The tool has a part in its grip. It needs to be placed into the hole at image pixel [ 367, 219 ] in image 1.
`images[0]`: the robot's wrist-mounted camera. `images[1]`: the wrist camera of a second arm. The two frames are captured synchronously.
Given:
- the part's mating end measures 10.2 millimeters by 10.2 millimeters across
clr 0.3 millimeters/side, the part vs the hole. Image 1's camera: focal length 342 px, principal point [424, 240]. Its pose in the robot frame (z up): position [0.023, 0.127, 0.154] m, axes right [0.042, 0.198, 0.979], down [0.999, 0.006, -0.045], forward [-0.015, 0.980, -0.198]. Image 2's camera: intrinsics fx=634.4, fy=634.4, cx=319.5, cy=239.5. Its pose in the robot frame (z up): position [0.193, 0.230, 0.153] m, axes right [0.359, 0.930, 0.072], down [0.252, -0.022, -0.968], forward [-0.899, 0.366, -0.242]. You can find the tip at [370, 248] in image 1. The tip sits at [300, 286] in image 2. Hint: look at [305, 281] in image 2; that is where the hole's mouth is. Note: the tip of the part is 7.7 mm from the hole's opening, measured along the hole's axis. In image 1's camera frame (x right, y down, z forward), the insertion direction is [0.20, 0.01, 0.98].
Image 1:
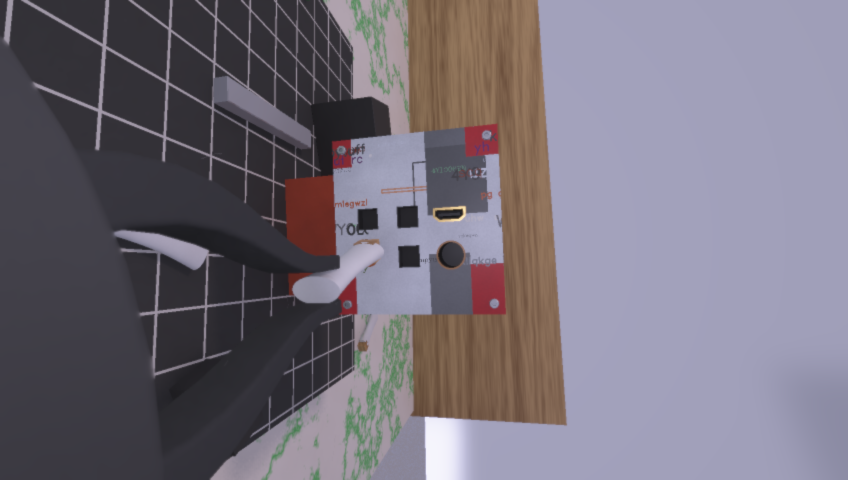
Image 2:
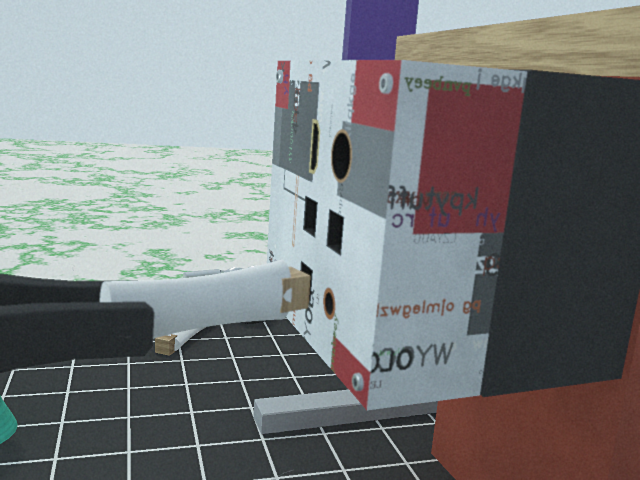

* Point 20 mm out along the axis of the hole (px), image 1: [352, 216]
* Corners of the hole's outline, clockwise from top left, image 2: [301, 261], [312, 271], [310, 302], [299, 292]
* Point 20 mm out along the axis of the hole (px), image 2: [246, 284]
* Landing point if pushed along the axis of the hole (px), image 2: [324, 285]
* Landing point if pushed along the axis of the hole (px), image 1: [376, 248]
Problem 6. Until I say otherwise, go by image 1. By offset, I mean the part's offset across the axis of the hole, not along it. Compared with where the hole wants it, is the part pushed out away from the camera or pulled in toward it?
Pulled in
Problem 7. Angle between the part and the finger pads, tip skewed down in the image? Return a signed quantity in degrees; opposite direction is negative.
-14
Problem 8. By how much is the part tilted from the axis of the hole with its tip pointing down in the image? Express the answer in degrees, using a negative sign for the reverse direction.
-14
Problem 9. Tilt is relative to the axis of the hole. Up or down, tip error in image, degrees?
Up 14°
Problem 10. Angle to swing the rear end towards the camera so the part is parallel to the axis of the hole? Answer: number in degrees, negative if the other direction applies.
-1
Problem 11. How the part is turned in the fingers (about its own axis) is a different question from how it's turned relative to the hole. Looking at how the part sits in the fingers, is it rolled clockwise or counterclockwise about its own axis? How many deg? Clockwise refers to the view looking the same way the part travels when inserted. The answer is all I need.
0°
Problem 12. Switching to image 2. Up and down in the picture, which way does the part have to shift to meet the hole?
Up
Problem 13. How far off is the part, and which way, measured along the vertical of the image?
1.5 mm toward the bottom
